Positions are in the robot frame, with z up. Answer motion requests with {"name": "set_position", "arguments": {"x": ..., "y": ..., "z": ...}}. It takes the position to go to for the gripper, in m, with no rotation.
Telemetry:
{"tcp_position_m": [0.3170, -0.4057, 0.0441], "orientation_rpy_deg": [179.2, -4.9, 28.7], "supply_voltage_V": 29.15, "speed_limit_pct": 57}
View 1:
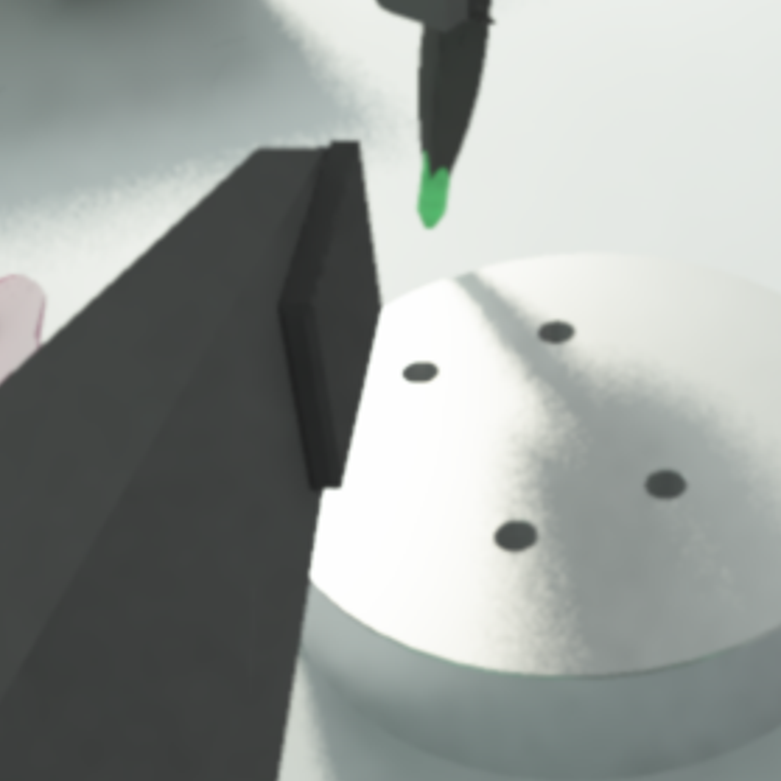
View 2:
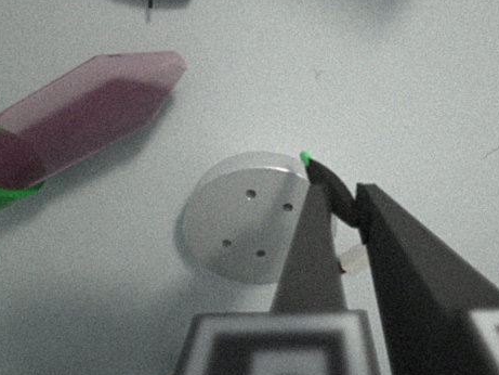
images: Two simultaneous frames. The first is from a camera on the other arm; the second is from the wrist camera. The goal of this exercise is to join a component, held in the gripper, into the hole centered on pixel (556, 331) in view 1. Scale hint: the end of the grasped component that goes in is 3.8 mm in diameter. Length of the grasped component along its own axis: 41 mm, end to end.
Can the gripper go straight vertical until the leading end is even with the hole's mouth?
{"name": "set_position", "arguments": {"x": 0.3170, "y": -0.4057, "z": 0.0428}}
